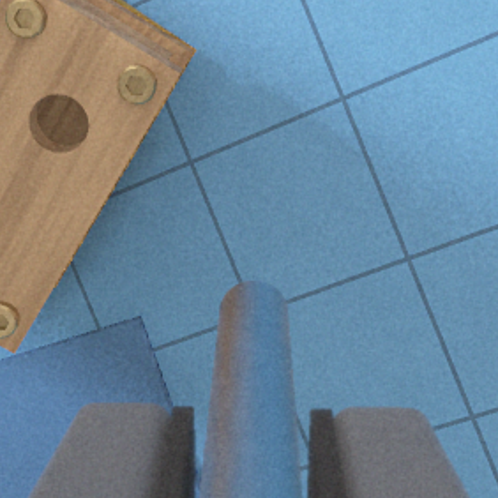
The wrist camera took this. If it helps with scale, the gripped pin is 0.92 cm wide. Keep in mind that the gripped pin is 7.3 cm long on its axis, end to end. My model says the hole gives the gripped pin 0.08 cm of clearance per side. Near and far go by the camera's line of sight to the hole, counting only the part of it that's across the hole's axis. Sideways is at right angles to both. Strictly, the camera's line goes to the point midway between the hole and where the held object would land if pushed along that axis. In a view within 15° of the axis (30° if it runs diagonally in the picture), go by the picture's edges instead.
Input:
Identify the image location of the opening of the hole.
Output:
(58, 123)
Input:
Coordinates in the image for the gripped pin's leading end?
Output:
(253, 309)
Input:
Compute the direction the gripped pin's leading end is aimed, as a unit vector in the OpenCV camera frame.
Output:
[0.01, -0.27, 0.96]
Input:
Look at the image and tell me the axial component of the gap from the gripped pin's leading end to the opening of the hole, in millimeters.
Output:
45.5 mm
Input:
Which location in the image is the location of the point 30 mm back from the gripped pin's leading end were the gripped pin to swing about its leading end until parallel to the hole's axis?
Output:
(251, 430)
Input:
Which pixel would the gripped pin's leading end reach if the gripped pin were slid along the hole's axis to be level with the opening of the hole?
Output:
(255, 209)
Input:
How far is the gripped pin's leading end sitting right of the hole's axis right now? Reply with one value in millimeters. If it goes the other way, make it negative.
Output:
38.8
